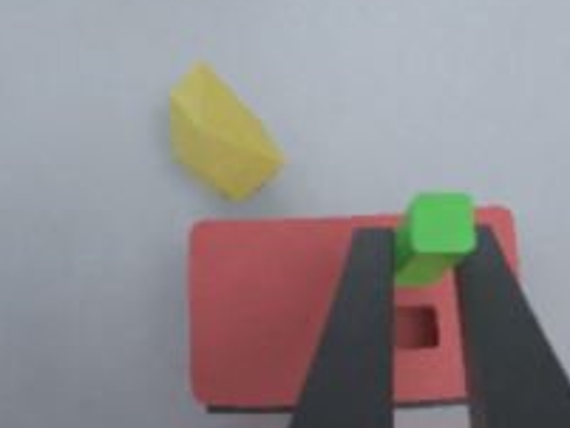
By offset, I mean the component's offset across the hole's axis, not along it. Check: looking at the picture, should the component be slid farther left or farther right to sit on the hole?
Farther right
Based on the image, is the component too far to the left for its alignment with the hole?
Yes
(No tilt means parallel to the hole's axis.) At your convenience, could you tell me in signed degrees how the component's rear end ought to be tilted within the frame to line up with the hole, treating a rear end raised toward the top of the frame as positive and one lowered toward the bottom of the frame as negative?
-3°
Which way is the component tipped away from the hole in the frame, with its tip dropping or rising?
dropping
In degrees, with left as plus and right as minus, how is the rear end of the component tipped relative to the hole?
-5°
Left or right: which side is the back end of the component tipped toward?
Right
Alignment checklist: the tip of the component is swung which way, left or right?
left
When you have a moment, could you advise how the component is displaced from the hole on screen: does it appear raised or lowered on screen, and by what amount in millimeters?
Raised, 10 mm
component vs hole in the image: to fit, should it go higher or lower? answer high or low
low
